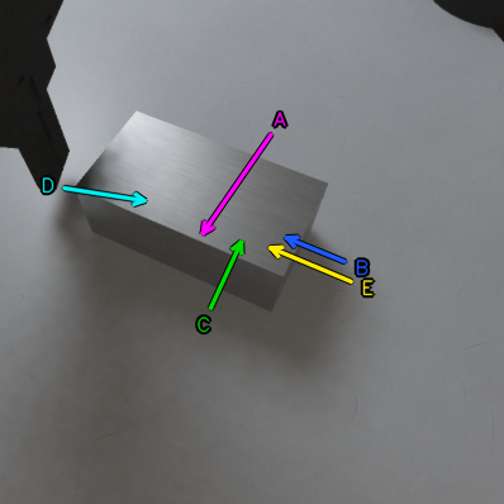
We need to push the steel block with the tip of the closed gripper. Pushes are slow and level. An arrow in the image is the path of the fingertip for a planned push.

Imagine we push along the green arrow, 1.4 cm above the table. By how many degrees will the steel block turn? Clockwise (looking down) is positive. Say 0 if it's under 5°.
-29
